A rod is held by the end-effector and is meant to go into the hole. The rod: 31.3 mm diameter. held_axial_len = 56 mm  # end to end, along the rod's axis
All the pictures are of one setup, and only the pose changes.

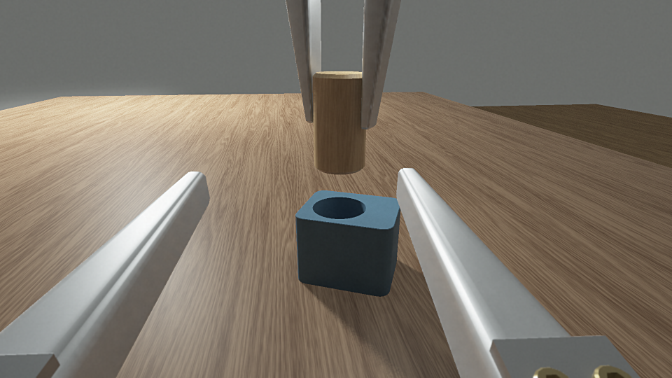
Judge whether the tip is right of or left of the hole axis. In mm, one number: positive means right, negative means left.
0.0
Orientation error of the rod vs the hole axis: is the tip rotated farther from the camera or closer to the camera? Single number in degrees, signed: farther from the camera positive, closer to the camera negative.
0
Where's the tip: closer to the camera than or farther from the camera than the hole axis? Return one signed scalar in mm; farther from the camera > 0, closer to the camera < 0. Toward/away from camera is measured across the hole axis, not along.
0.0
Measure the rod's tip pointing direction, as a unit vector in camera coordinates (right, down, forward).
[0.00, 0.93, 0.37]

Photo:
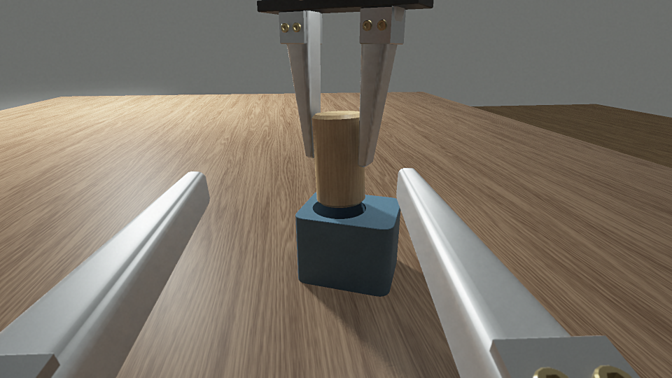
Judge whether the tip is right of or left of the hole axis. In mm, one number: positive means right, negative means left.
1.2
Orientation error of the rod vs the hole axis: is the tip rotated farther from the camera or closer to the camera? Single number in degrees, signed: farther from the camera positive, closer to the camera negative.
-4
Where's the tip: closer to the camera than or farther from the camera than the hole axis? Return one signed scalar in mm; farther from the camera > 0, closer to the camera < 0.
2.4
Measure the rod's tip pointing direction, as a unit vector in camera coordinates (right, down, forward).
[0.04, 0.95, 0.31]

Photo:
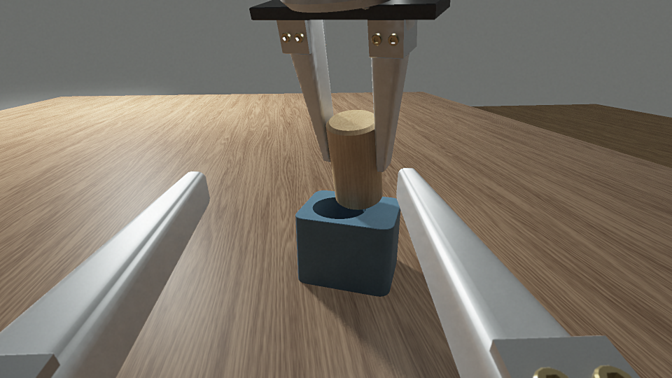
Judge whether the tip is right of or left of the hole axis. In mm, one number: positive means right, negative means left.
12.9
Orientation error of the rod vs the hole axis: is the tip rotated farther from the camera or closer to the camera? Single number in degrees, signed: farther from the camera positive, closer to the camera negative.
15
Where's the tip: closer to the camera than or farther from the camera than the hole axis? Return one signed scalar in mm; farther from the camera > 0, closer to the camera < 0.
9.1
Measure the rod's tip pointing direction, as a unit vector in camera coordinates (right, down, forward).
[0.10, 0.80, 0.59]

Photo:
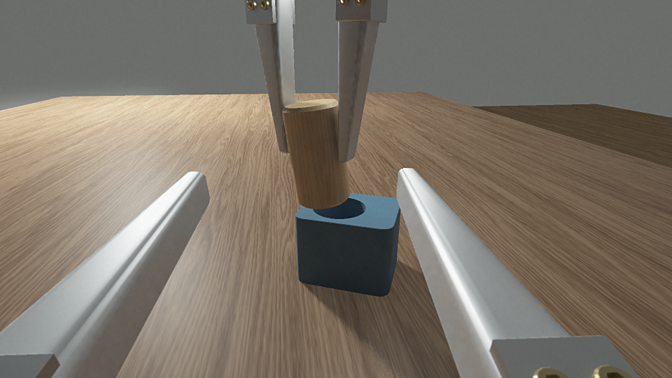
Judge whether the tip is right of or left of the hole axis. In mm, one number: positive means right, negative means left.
-9.3
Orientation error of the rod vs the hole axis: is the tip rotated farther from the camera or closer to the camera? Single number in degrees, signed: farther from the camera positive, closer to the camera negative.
-1
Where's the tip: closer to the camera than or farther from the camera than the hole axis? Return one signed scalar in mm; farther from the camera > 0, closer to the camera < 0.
-17.5
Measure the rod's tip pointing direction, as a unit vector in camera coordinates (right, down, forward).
[0.12, 0.92, 0.36]

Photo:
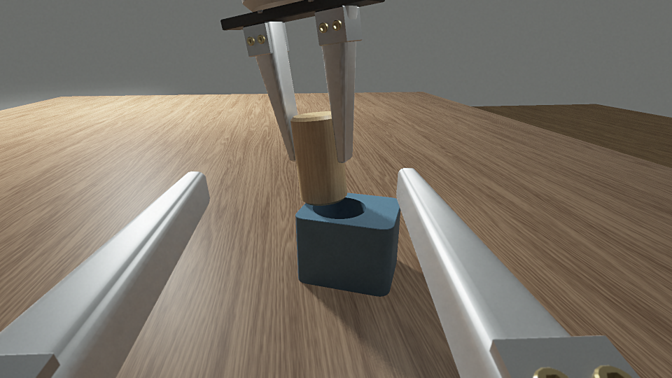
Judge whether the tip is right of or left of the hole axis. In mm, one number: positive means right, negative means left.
-9.8
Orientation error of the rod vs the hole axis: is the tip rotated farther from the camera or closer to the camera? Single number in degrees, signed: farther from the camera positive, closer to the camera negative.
-3
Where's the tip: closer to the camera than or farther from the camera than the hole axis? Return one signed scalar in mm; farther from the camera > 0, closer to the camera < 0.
11.0
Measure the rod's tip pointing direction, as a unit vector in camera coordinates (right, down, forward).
[0.09, 0.94, 0.32]

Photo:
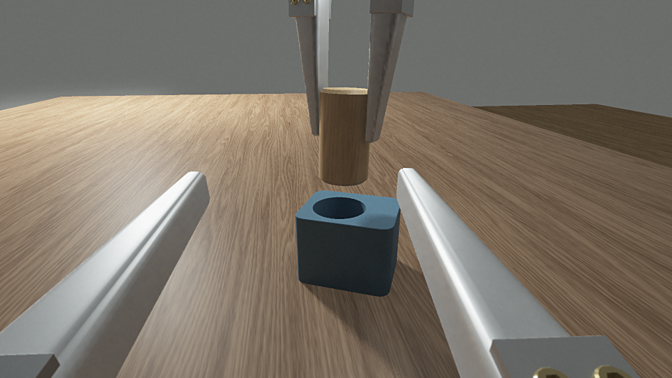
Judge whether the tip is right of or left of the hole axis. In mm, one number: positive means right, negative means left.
2.3
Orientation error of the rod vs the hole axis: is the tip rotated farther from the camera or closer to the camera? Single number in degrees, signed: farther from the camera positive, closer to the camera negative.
-3
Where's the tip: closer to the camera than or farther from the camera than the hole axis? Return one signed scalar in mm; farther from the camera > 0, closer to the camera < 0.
4.3
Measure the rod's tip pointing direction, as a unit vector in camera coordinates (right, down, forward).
[-0.03, 0.94, 0.33]

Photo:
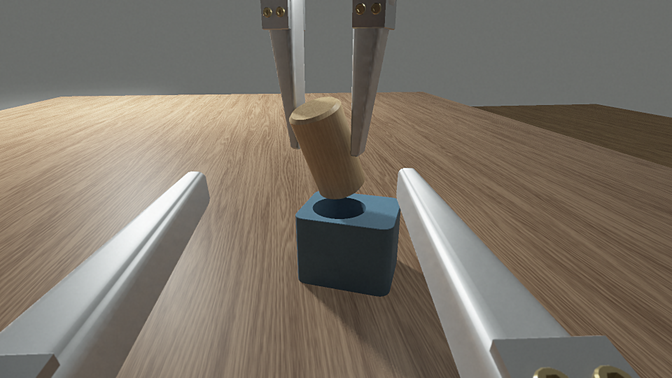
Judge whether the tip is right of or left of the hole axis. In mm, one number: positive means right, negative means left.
2.0
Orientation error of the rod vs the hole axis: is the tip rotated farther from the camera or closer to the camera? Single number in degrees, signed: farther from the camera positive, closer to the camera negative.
13
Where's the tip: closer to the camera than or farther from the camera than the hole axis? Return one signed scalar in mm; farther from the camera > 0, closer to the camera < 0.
5.9
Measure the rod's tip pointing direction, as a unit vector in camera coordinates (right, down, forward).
[0.30, 0.78, 0.55]

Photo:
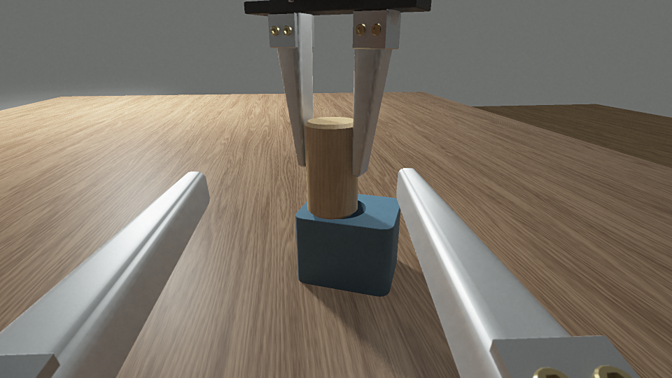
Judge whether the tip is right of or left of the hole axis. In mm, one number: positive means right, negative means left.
-4.2
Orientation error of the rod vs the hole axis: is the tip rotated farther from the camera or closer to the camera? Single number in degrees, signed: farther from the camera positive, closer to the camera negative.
-1
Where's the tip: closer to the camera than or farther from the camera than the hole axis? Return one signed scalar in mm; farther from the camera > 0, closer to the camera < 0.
-7.5
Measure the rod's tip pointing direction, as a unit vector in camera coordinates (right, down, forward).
[0.01, 0.94, 0.35]
